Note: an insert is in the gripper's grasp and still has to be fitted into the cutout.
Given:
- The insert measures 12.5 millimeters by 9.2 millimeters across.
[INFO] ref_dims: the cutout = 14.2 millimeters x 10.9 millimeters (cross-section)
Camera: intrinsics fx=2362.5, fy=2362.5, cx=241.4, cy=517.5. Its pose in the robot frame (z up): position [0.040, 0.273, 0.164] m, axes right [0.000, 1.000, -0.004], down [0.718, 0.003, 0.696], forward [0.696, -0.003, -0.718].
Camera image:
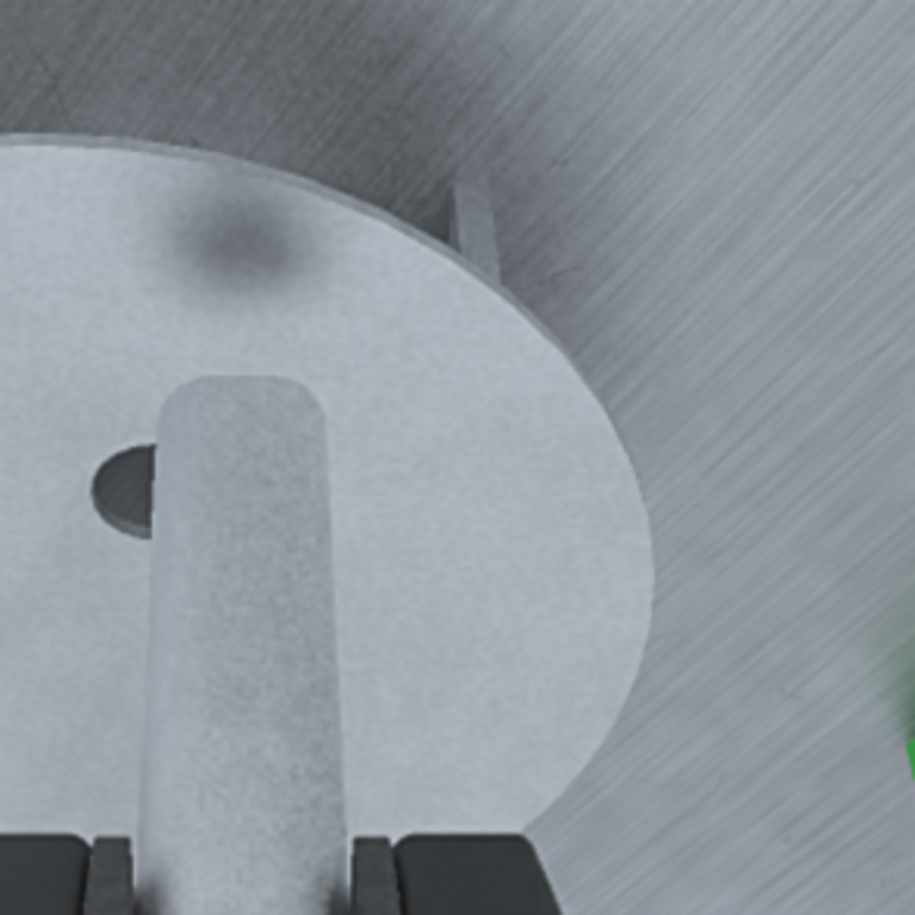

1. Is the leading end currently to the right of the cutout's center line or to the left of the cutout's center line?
Right
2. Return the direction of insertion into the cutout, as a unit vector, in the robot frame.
[0.00, 0.00, -1.00]
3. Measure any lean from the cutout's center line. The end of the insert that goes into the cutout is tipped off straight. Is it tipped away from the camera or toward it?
away
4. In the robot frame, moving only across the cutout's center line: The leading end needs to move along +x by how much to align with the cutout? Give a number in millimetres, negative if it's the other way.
16.9
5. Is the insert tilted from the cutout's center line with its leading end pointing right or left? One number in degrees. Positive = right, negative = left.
0
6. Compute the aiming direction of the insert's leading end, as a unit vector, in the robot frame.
[0.12, 0.00, -0.99]
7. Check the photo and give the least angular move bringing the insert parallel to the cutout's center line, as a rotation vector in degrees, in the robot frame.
[0, 7, 0]
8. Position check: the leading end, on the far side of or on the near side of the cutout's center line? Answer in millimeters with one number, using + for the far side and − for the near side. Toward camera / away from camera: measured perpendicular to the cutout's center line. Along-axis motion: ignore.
-17.0
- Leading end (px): [241, 426]
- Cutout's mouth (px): [177, 493]
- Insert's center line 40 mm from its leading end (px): [241, 808]
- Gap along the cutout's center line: 10.6 mm
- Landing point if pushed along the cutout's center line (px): [242, 334]
